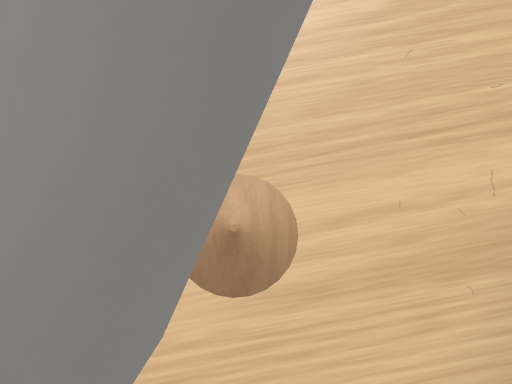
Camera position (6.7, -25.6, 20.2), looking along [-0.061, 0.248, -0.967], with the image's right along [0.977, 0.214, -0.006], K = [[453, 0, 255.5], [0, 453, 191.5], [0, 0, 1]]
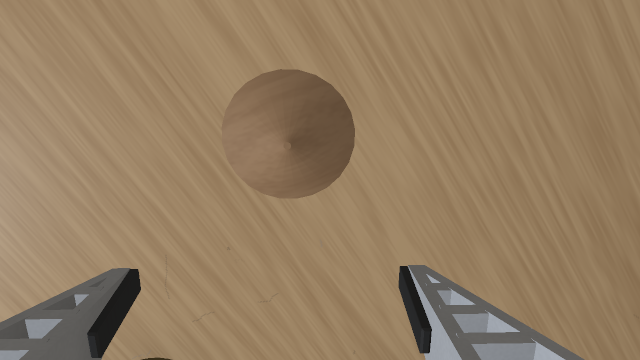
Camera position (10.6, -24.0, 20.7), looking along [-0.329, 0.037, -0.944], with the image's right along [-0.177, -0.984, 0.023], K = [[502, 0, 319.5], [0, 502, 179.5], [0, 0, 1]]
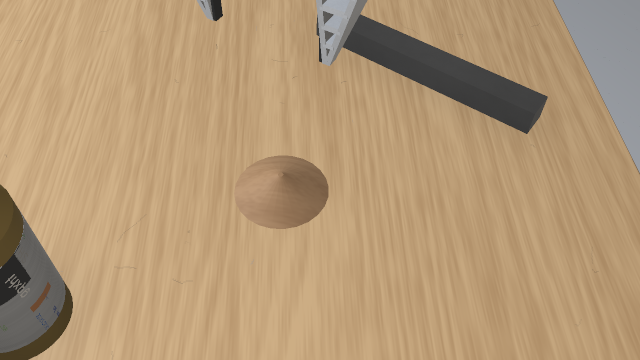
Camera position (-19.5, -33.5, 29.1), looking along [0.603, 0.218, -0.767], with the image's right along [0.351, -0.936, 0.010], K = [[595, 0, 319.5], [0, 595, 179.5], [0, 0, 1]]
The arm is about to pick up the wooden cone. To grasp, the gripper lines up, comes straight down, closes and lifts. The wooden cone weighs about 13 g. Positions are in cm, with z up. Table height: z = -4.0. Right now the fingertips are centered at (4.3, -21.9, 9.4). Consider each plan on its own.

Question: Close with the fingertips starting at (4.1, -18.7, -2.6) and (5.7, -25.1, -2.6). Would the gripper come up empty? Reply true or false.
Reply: true

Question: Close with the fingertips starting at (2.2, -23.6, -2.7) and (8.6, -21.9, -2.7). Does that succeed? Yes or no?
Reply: No
